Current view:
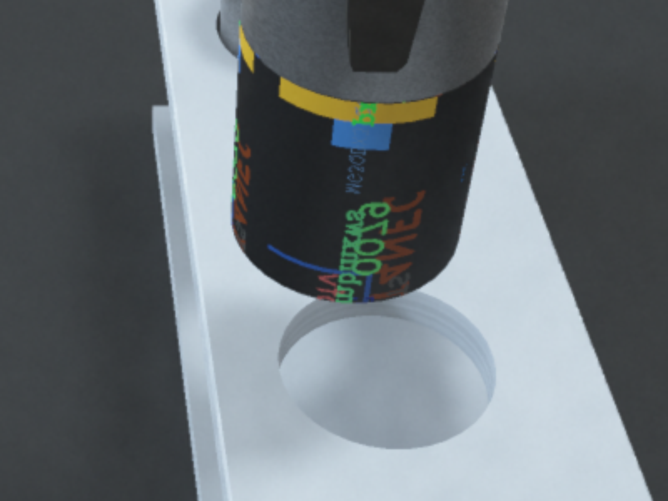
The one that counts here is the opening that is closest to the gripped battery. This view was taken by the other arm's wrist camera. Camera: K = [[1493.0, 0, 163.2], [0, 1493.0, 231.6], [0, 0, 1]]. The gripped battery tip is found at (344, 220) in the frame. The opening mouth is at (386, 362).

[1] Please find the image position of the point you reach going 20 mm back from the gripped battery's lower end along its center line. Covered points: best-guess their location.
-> (361, 85)
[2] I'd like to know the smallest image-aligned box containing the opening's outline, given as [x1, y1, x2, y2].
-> [278, 284, 495, 449]
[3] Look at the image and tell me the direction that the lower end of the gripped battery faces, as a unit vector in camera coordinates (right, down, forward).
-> [0.00, 0.70, 0.71]
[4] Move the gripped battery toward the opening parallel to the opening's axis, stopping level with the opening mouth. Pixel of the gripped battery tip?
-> (327, 363)
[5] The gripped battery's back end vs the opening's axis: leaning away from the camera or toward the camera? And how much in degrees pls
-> Toward, 1°
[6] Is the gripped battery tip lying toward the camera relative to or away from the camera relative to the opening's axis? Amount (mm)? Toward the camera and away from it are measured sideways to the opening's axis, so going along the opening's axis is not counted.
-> Toward, 1.5 mm
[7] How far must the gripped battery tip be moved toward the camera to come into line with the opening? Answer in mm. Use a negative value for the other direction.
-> -1.5
